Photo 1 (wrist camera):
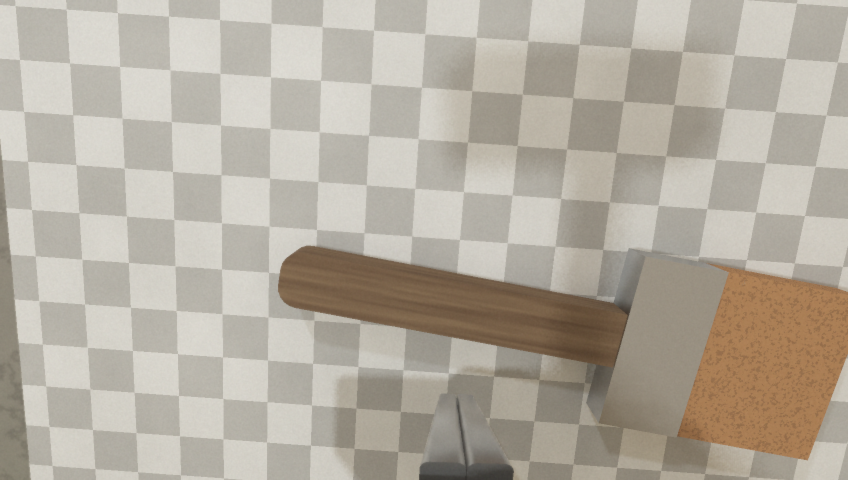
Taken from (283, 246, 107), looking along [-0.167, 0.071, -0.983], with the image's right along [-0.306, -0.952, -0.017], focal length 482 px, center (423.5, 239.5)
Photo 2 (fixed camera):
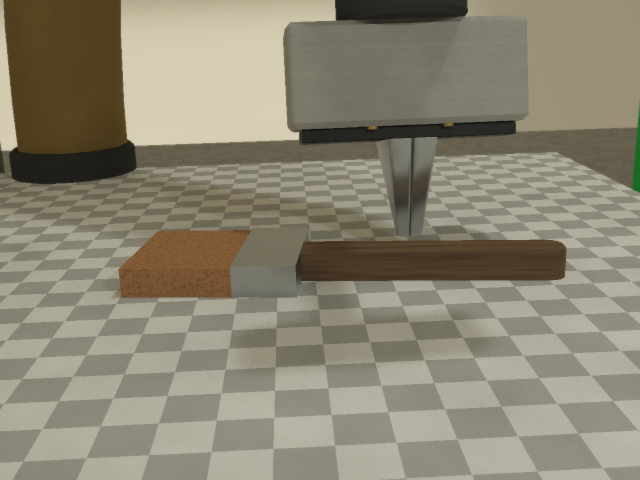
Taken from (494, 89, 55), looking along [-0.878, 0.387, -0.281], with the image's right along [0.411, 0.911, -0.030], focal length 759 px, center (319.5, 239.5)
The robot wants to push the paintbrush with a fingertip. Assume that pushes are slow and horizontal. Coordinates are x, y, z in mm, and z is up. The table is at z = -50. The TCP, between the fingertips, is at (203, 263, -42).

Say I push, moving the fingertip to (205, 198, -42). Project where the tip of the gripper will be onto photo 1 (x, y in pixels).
(644, 338)

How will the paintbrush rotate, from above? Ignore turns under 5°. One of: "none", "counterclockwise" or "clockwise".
none

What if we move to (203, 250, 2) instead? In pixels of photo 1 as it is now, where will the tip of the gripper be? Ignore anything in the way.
(514, 476)
